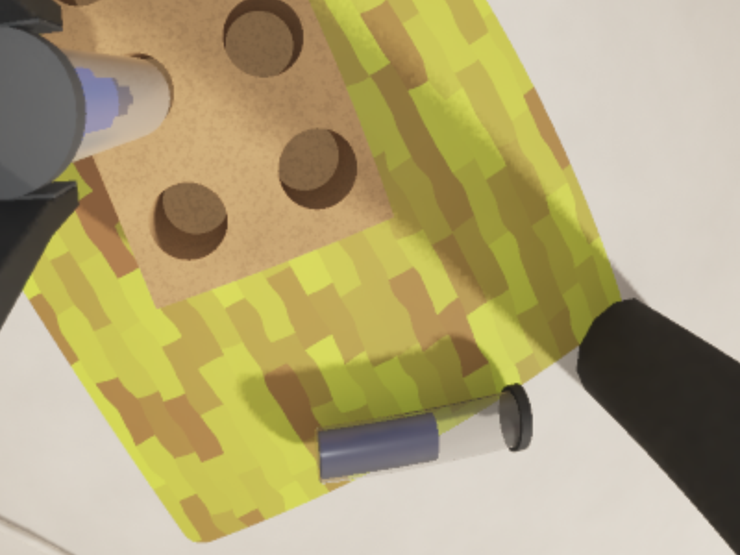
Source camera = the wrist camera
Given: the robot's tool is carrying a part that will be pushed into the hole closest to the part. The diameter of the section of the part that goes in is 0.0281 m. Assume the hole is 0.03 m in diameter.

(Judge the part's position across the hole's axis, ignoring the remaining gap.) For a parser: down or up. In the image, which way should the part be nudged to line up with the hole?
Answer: up

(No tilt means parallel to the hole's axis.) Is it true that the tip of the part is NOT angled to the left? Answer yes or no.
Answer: yes

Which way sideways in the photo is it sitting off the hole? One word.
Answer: right

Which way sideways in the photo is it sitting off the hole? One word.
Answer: right
